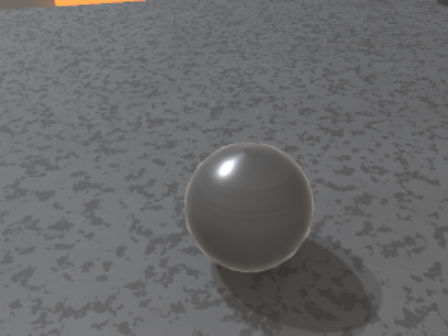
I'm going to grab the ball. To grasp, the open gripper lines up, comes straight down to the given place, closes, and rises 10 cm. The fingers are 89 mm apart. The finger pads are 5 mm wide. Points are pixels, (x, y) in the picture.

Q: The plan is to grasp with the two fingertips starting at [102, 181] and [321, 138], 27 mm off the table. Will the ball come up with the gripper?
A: No.
